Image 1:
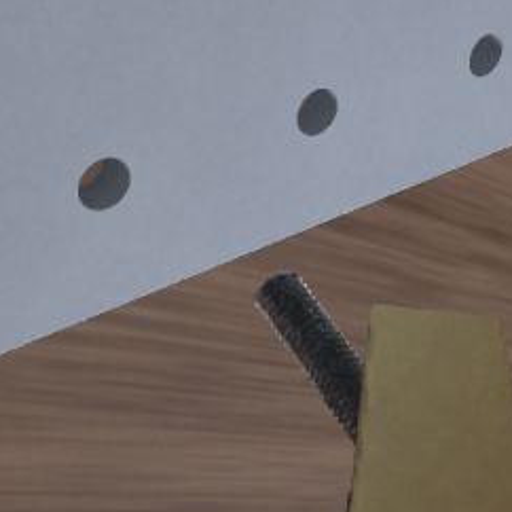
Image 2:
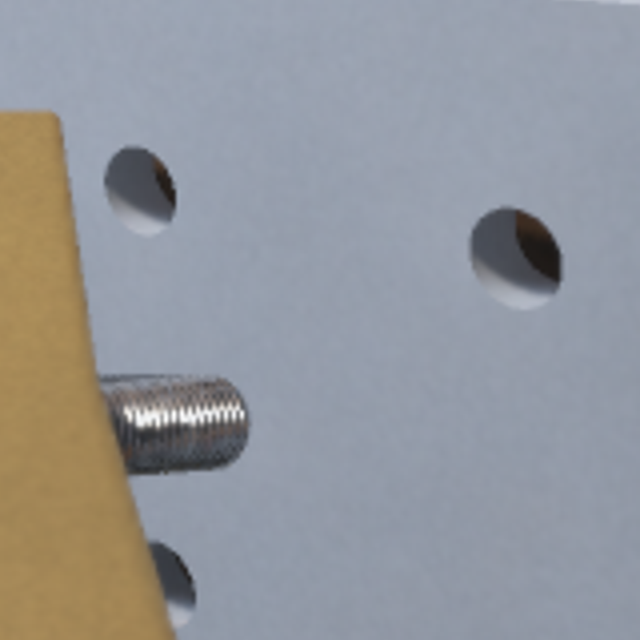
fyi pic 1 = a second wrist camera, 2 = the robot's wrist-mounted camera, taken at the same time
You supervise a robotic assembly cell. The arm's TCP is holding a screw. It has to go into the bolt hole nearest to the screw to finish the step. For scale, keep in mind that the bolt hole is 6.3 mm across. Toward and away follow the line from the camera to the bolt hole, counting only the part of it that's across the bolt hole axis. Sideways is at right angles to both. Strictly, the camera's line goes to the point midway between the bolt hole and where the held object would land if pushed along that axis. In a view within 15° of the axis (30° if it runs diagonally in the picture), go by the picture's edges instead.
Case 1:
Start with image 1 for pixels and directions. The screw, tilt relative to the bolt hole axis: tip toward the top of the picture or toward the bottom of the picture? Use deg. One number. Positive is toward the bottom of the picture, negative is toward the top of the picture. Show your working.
Tip at [275, 287]
10 mm back along its center line: [332, 366]
If it were straight, that would be at [341, 340]
The difference has a component of 25.9 px toward the bottom of the picture
At about 11.25 px/mm, that's 25.9 / 11.25 = 2.3 mm
Its rear end leans asin(2.3 / 10) = 13° that way, so its tip points toward the top of the picture
So: -13
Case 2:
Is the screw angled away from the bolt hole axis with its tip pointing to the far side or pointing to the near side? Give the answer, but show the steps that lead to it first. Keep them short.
If it were straight, the screw would be seen about 49° from end-on
It's seen about 62° from end-on
Its rear end leans 62 - 49 = 13° to the far side, so its tip points to the near side
So: Near side
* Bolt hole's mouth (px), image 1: [104, 184]
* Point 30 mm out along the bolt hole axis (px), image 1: [266, 318]
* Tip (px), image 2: [212, 421]
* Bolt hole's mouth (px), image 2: [515, 258]
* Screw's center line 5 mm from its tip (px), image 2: [160, 423]
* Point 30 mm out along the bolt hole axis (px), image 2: [227, 413]
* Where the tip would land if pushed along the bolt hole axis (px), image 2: [482, 276]
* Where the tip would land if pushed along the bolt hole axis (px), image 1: [122, 165]
